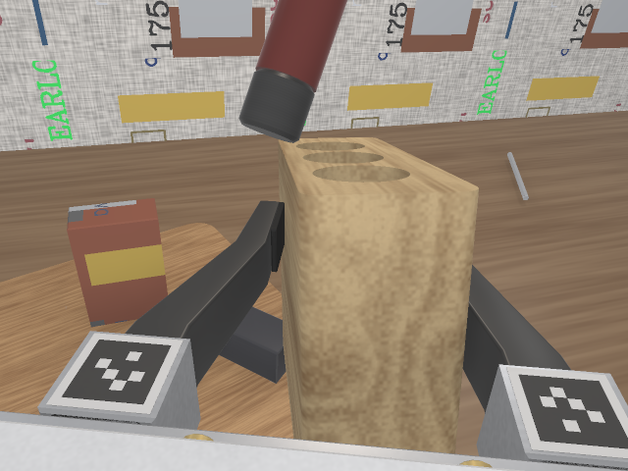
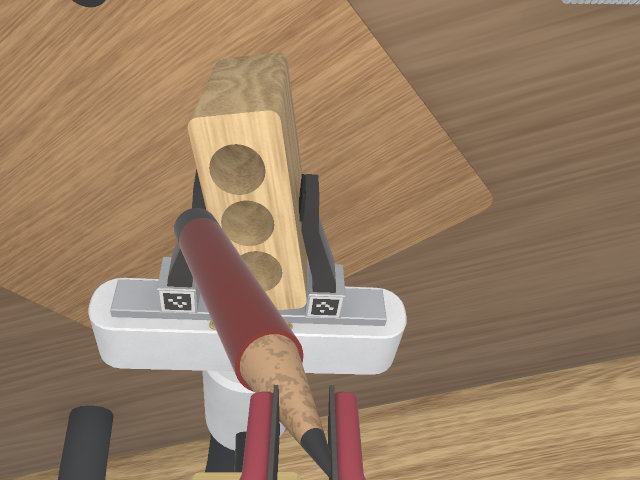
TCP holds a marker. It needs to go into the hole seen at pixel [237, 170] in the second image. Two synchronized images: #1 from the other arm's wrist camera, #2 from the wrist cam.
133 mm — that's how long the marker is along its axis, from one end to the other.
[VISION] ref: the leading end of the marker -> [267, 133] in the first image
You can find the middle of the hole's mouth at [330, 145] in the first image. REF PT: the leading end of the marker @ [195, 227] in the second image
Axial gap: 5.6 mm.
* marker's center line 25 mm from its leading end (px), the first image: [302, 32]
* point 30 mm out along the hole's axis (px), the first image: [330, 31]
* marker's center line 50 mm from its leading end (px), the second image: [224, 280]
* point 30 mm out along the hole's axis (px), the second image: [227, 213]
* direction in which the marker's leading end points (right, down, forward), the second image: [-0.35, -0.32, 0.88]
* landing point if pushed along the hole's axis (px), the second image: [197, 219]
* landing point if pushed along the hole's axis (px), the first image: [268, 156]

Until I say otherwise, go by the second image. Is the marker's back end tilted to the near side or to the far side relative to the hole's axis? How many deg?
near side, 18°

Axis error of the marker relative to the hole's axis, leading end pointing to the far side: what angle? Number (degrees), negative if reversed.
18

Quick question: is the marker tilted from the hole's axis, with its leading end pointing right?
no

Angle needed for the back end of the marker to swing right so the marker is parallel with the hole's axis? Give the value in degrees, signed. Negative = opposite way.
-15

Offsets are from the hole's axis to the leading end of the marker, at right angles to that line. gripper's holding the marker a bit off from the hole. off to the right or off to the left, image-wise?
to the left

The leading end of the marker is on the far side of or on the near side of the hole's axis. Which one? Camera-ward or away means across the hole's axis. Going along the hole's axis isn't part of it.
far side

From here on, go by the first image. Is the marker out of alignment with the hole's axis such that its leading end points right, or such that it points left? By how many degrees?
left, 20°

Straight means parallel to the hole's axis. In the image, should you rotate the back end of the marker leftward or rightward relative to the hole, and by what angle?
Leftward, 20°
